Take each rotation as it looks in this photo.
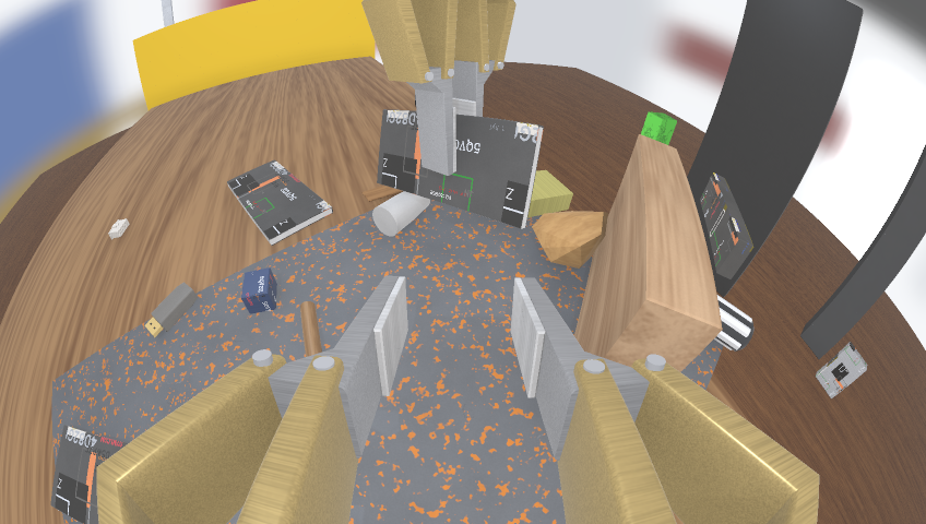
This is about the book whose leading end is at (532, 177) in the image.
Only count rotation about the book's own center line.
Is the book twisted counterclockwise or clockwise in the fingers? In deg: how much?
18° clockwise
